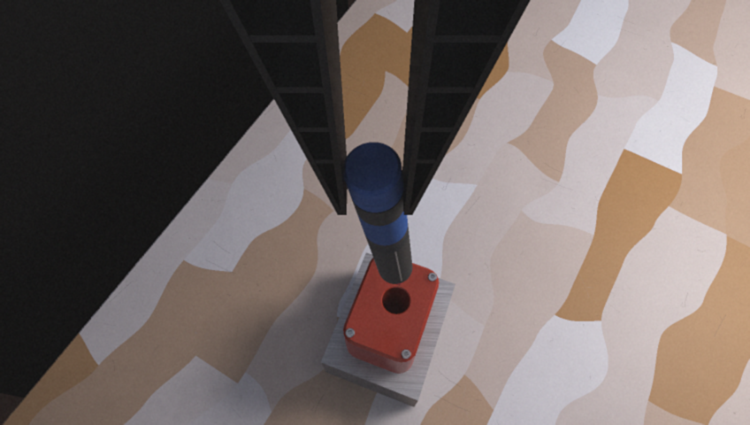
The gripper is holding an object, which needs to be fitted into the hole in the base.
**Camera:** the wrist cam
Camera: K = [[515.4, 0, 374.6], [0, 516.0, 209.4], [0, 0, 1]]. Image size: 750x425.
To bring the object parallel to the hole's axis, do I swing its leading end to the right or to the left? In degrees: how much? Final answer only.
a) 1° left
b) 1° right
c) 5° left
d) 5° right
c
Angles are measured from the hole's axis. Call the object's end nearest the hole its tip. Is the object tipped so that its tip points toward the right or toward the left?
Its tip points toward the right.
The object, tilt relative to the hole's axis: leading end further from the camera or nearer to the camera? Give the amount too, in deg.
7° further
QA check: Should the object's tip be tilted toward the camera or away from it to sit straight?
The tip should be tilted 7° toward the camera.
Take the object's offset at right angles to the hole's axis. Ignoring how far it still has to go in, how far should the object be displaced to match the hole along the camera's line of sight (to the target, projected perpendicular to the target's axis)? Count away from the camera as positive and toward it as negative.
+4.9 mm
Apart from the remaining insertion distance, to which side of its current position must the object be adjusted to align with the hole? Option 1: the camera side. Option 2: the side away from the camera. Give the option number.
2
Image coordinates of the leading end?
[399, 284]
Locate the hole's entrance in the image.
[395, 300]
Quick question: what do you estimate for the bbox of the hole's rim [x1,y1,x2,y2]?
[382, 286, 409, 313]
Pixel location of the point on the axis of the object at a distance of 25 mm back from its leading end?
[396, 272]
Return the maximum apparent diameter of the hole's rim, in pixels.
28
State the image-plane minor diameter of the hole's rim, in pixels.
27
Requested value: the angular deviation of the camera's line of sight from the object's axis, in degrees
13
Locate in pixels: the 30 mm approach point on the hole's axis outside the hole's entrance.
[397, 284]
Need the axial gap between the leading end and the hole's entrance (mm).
45.1
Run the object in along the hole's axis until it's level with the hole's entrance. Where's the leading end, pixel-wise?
[396, 308]
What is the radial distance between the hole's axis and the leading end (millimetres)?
4.9
